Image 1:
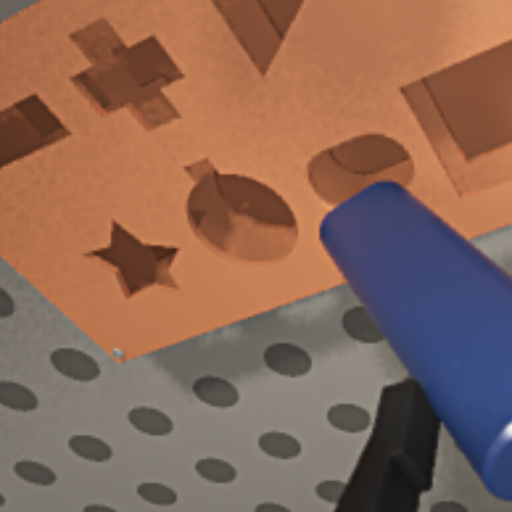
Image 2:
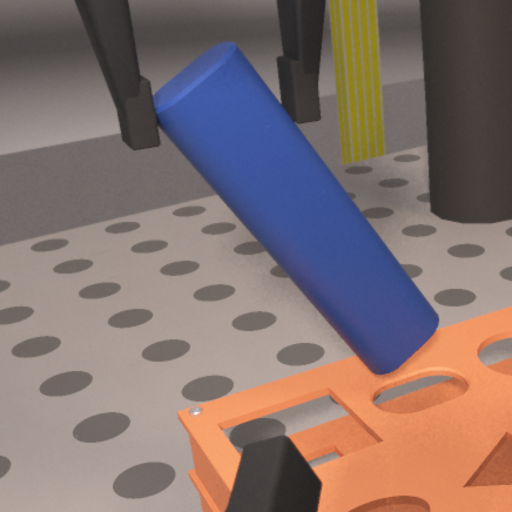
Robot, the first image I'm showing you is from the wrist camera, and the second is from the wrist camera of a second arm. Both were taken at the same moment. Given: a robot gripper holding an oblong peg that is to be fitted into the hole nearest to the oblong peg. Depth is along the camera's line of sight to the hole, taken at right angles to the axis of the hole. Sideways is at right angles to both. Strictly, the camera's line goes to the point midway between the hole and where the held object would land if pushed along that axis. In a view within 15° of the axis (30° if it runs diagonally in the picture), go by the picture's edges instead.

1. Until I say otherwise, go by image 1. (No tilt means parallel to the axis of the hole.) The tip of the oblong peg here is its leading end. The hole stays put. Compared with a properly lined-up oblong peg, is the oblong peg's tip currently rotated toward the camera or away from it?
The tip is rotated 23° away from the camera.
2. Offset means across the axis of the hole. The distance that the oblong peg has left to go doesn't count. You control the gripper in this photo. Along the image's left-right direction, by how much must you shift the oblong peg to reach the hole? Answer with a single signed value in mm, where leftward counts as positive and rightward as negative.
+7.2 mm
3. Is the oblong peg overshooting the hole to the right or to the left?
right
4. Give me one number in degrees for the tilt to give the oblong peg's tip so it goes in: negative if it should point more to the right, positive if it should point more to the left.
-21°
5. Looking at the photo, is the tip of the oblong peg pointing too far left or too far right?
It's pointing too far left.
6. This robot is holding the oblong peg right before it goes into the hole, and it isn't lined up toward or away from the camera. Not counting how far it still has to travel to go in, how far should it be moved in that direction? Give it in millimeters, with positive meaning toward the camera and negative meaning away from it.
+4.8 mm
